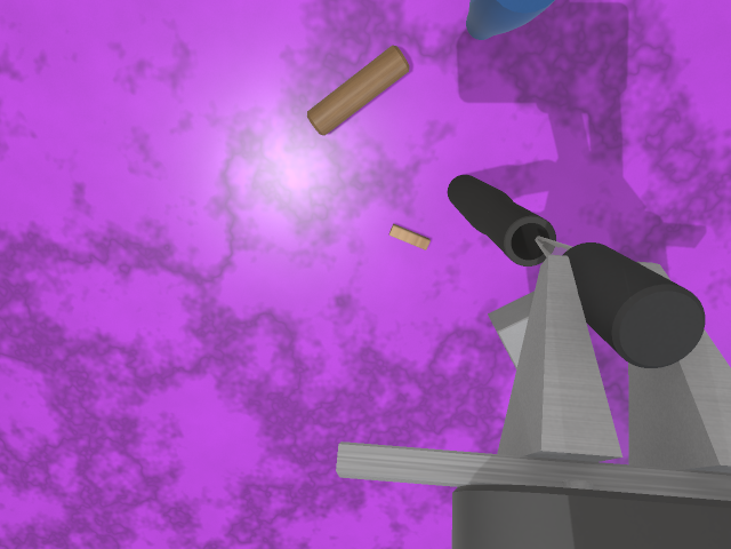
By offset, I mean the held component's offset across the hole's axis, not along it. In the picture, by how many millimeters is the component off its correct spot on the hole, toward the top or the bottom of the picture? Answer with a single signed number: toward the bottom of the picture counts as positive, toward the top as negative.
-0.9 mm
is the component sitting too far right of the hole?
yes
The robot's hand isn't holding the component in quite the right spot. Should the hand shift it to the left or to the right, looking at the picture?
It should shift it to the left.
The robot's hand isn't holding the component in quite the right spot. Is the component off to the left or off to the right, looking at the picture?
It's off to the right.
